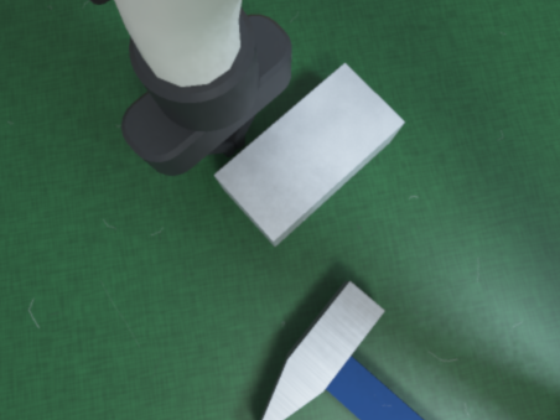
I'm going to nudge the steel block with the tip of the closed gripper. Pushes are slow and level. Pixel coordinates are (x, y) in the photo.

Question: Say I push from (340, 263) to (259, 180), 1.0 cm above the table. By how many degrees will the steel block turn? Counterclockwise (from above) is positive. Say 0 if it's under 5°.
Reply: -38
